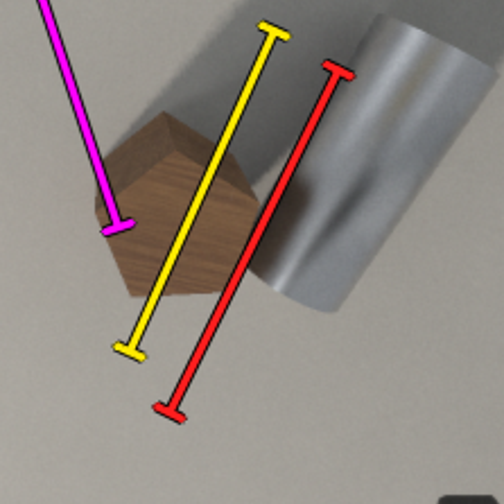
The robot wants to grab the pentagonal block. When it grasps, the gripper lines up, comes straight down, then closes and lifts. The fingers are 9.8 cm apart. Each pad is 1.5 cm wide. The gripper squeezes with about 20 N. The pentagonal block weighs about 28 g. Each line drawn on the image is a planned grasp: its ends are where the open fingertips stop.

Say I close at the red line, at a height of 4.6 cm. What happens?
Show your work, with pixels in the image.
Open fingertips: (169, 412) and (338, 70)
Way in: clear.
Between the pads: nothing. They close 0.3 cm short of it.
Answer: The fingers miss it, and close on air.
